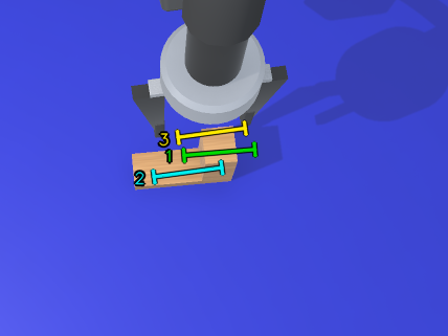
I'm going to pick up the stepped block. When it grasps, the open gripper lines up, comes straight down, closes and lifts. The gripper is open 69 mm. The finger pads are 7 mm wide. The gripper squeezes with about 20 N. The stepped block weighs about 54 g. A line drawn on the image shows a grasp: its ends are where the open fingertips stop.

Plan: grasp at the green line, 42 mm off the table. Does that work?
Yes.
